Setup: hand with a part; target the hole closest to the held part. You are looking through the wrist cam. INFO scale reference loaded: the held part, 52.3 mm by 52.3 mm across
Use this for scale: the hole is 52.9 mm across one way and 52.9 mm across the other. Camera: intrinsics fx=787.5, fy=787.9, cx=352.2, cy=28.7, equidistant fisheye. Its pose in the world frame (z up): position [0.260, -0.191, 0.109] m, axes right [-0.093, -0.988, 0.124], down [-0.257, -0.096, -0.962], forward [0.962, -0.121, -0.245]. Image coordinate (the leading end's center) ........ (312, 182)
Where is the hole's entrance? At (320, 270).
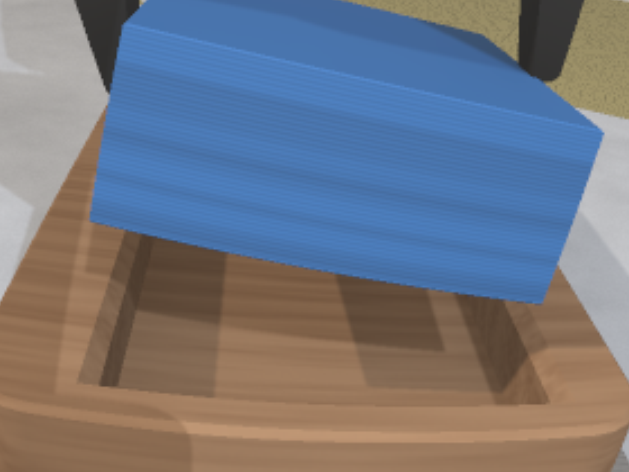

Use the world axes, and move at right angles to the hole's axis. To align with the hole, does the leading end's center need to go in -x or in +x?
-x
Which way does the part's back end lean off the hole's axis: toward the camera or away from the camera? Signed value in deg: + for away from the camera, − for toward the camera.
4
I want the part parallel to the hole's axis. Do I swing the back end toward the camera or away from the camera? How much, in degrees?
4° toward
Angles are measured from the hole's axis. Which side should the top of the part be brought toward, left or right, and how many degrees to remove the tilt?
Left, 7°
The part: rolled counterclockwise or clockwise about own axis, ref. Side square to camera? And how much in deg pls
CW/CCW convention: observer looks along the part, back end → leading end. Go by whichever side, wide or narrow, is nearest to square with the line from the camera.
8° counterclockwise
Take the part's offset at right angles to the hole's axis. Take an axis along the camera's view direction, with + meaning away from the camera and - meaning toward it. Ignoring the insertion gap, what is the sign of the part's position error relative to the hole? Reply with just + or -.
+
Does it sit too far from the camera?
Yes.
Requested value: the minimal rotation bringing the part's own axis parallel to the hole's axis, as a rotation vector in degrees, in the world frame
[-8, -4, 0]
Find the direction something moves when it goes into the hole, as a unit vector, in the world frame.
[0.00, 0.00, -1.00]
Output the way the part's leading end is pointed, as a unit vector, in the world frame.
[-0.06, 0.13, -0.99]
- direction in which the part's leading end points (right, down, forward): [-0.25, 0.95, 0.17]
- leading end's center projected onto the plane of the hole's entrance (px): (304, 251)
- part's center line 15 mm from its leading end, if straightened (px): (324, 81)
